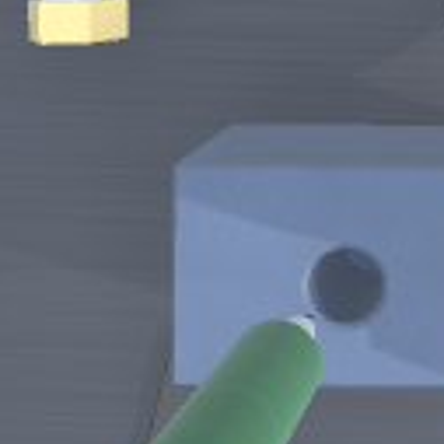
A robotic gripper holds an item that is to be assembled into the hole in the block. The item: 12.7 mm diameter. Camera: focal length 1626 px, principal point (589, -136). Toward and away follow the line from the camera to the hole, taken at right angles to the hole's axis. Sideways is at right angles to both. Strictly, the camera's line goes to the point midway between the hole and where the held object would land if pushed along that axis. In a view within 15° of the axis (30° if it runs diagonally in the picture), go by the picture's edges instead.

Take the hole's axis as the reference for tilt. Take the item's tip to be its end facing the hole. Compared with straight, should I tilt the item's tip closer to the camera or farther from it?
Closer to the camera.

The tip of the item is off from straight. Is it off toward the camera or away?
away

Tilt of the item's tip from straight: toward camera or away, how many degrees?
Away, 3°

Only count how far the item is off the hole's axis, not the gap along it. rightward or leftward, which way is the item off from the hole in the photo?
leftward

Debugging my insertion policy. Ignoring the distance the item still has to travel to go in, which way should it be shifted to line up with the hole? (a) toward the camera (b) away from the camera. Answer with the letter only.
b
